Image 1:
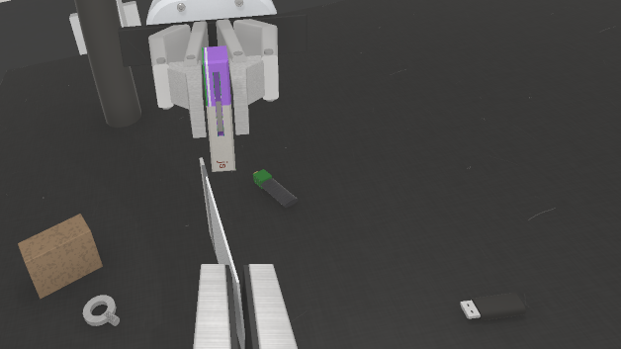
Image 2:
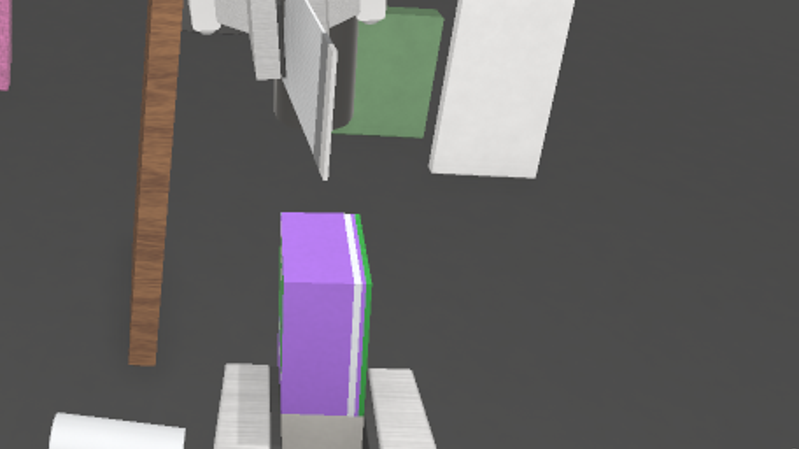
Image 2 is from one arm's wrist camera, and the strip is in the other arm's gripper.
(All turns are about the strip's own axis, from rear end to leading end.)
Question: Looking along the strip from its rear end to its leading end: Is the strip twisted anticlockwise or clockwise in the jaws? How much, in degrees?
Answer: Anticlockwise, 6.3 degrees
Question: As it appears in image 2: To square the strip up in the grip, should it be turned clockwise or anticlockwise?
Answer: Anticlockwise
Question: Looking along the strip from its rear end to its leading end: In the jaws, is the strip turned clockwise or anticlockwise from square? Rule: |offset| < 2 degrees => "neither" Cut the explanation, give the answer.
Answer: Anticlockwise
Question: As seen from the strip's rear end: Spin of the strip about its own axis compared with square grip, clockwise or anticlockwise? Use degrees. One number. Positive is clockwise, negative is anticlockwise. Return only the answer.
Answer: -6.3
